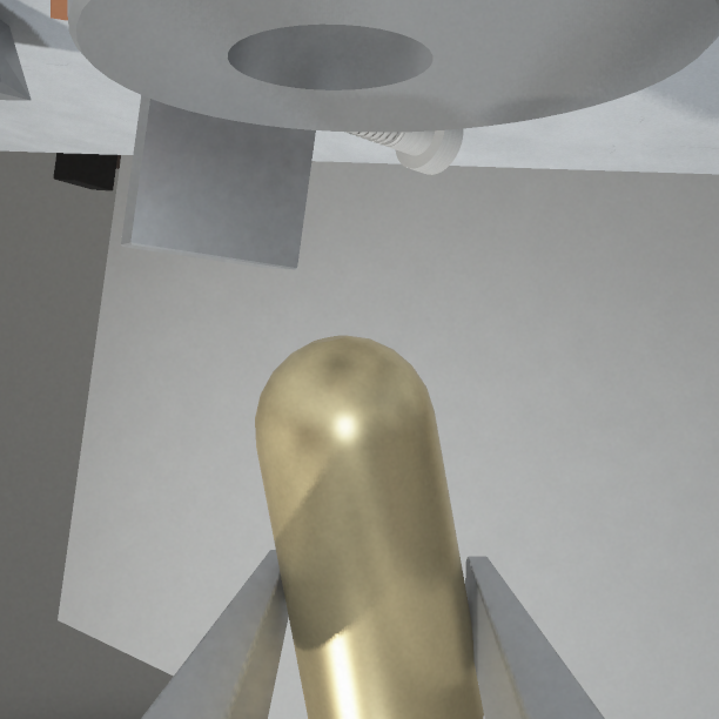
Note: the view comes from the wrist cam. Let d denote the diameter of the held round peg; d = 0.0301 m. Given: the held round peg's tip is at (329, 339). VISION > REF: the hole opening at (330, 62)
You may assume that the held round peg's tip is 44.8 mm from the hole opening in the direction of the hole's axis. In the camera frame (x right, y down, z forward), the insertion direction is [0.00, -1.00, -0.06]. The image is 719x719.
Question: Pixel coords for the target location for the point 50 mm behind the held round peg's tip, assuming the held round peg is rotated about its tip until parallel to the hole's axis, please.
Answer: (328, 629)
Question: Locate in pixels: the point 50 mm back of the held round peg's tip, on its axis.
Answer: (382, 627)
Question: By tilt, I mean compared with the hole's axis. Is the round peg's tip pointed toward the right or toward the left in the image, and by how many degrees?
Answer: Toward the left, 10°
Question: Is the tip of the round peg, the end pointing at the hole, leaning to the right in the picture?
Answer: No
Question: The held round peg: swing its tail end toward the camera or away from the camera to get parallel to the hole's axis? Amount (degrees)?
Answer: away, 1°
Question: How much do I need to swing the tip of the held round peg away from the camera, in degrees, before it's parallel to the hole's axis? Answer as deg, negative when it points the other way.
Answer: -1
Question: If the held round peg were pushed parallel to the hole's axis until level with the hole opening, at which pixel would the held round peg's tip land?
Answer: (329, 63)
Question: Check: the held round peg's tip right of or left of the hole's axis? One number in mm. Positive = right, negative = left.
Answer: -0.1
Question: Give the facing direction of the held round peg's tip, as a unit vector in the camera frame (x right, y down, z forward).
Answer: [-0.18, -0.98, -0.05]
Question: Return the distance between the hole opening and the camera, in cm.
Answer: 10.6 cm
